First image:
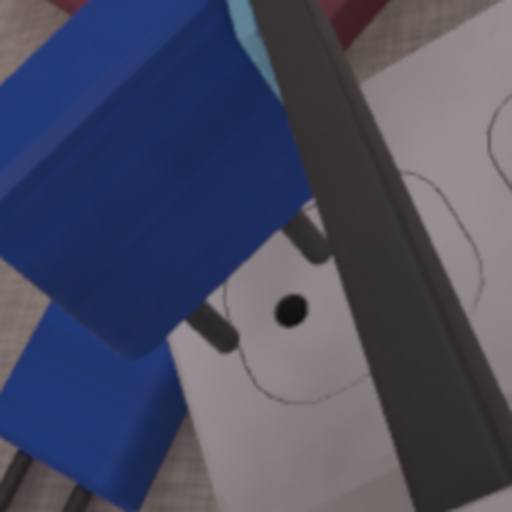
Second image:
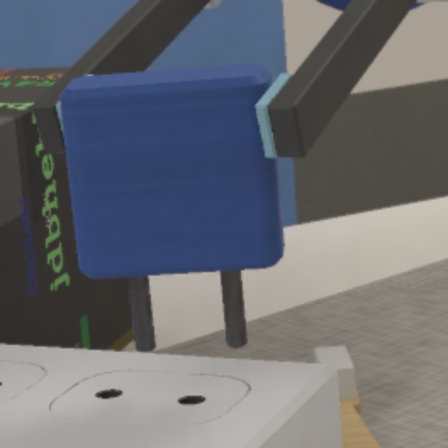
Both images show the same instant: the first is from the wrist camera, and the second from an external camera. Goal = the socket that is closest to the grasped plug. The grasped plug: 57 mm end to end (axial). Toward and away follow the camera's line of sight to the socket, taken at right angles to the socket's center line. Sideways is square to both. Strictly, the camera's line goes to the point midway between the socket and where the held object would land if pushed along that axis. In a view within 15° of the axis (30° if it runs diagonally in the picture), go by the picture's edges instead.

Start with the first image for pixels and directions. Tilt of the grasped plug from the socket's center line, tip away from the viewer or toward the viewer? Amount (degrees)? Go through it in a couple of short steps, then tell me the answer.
Tip at (274, 298)
50 mm back along its center line: (92, 106)
If it were straight, that would be at (96, 117)
The difference has a component of 11.2 px away from the viewer
At about 5.35 px/mm, that's 11.2 / 5.35 = 2.1 mm
Its top leans asin(2.1 / 50) = 2° that way, so its tip points toward the viewer
Answer: 2 deg toward

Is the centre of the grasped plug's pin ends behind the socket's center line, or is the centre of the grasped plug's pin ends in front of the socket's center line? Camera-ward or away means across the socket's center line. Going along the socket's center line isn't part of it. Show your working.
The first image: tip at (274, 298), socket at (344, 282)
The second image: tip at (191, 347), socket at (149, 396)
Let g be the gap along the axis, d the offset away from the first image's camera, and s the offset to the right in the first image
s ≈ -9.4 mm
In the first image it looks 4.6 mm out along the axis: 0.56 g + 0.83 d + 0.04 s = 4.6
In the second image it looks 9.4 mm out along the axis: 0.94 g - 0.32 d + 0.06 s = 9.4
Solving: g = 10.3 mm, d = -0.9 mm
Answer: in front

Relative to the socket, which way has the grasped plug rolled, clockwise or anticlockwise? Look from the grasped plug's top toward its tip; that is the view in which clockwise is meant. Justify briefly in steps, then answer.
Across its tip, its midline runs from (218, 352) to (330, 244)
Matched to the socket, that would run from (209, 334) to (342, 260)
So it's rolled about 18° anticlockwise
Answer: anticlockwise

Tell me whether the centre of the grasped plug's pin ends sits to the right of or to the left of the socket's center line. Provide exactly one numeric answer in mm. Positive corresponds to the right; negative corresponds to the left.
-9.4

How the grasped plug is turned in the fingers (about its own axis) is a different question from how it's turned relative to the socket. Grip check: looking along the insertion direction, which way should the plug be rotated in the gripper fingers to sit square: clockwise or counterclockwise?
Clockwise

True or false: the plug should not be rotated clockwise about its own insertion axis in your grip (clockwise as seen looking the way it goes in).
False

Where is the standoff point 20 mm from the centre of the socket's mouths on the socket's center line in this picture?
(289, 220)

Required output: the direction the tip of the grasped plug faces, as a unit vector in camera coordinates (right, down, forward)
[0.56, 0.60, 0.58]

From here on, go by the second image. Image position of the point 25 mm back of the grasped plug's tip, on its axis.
(180, 232)

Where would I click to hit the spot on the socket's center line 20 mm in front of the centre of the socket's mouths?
(141, 305)

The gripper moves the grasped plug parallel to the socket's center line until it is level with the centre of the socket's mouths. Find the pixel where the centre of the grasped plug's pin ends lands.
(195, 394)

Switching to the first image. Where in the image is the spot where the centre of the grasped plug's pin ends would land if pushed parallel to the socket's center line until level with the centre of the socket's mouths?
(303, 327)
